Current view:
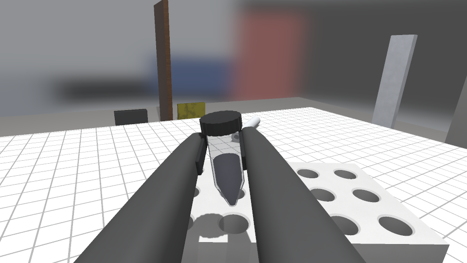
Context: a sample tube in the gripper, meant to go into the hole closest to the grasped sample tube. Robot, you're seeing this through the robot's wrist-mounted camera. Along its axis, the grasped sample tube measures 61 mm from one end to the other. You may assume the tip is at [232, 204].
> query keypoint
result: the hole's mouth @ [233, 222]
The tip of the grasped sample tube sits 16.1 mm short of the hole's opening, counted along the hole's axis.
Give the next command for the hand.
Swing the sample tube's back end 9 degrees to the right and 3 degrees further from the camera, pivoting on its tip. Move the sample tube 1.4 mm to the right and 2.6 mm further from the camera. Then push it straight in.

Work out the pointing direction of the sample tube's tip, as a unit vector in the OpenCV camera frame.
[0.12, 0.93, 0.36]

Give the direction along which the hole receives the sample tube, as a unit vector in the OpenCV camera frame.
[-0.04, 0.95, 0.31]

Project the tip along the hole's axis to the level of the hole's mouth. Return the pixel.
[231, 224]

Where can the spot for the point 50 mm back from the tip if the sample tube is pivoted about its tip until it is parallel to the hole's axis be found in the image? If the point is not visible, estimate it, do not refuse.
[235, 133]

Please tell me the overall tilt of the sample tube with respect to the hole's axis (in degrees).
9 degrees
